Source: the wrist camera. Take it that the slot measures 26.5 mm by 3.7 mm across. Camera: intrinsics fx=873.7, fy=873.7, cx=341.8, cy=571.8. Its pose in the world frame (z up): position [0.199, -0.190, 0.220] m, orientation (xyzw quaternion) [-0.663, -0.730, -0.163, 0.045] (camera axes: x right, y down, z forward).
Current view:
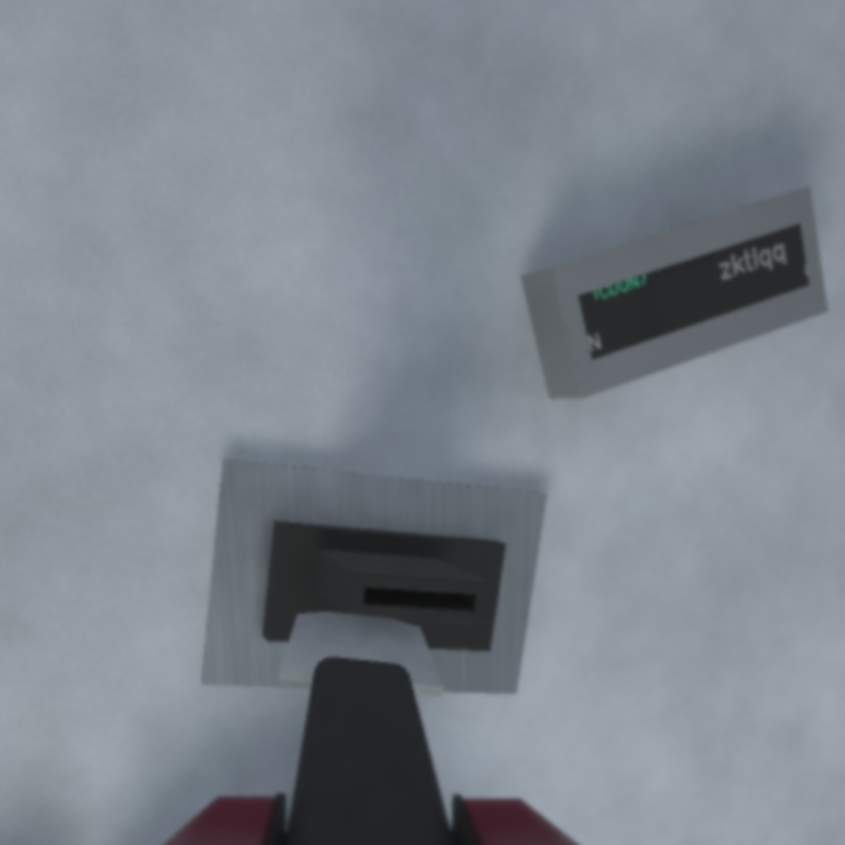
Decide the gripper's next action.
Tilt the gripped putty knife's back end 16.8° to the right and 2.7° toward the bottom of the picture, pivoting on its tip. Move the gripped putty knife 16.7 mm to the right and 1.3 mm toward the top of the picture. Then push it straight in.
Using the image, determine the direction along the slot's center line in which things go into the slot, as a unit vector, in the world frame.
[0.00, 0.00, -1.00]
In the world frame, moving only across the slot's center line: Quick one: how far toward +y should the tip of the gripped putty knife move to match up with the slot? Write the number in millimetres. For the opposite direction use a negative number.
16.4
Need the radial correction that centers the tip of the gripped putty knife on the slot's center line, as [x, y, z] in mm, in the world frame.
[-3.3, 16.4, 0.0]
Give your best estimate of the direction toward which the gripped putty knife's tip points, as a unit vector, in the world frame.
[0.01, 0.29, -0.96]
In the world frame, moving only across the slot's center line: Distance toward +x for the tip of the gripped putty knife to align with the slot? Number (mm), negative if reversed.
-3.3
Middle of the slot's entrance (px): (421, 599)
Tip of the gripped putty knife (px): (358, 617)
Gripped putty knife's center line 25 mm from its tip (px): (359, 643)
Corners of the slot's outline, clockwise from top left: (365, 587), (477, 594), (475, 611), (363, 604)
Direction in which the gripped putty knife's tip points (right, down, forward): [0.01, -0.14, 0.99]
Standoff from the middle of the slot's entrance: 6.7 mm
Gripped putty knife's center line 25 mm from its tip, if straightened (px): (399, 648)
